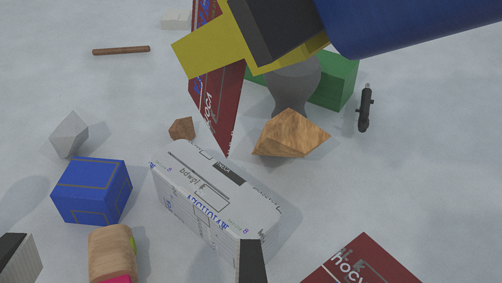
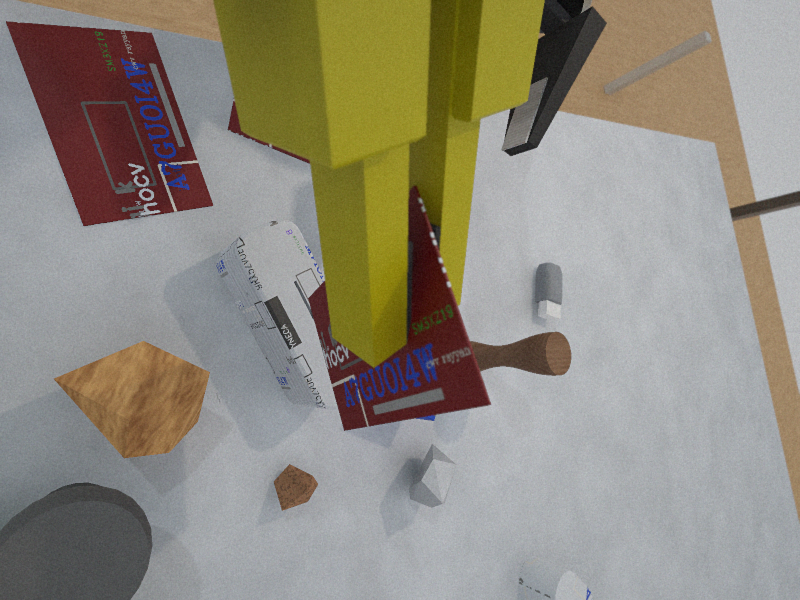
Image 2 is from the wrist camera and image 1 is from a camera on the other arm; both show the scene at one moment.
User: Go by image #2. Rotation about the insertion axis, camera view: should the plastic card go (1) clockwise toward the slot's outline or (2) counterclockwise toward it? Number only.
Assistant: 2
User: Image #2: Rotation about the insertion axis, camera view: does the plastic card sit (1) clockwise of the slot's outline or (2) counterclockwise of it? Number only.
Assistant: 1
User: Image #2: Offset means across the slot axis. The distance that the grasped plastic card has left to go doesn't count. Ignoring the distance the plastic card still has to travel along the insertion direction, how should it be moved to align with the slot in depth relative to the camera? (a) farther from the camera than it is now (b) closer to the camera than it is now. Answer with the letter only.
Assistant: a
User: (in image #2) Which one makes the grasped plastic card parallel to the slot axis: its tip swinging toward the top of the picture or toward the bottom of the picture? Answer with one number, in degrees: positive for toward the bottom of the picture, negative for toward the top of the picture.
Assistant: -10.7
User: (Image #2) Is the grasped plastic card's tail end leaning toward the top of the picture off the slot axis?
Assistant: Yes
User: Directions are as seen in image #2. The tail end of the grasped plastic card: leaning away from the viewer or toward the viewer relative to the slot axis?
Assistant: Toward
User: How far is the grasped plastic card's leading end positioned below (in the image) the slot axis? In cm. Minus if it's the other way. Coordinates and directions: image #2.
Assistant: 1.21
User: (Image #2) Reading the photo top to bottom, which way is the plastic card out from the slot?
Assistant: Toward the bottom
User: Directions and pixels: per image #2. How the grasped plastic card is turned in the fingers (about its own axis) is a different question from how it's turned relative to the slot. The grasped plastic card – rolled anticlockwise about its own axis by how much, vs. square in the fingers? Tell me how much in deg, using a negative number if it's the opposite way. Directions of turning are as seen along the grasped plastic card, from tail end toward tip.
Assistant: -18.6
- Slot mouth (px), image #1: [196, 174]
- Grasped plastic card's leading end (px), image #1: [206, 122]
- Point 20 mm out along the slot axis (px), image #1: [193, 150]
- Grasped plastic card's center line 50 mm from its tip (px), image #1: [214, 54]
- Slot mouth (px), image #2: [322, 334]
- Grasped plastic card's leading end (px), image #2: [326, 362]
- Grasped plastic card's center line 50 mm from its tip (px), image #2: [382, 329]
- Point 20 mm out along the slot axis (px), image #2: [343, 330]
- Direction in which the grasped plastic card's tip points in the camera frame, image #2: [-0.47, 0.31, 0.82]
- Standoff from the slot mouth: 2.61 cm
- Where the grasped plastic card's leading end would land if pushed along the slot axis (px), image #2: [299, 363]
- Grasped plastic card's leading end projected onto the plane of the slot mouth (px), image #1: [210, 154]
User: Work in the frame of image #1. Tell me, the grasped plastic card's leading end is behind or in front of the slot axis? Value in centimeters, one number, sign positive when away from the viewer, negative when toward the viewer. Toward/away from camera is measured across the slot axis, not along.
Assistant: 1.44
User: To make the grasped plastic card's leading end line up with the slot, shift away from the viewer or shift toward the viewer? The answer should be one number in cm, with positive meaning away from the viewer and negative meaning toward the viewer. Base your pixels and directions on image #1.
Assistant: -1.44
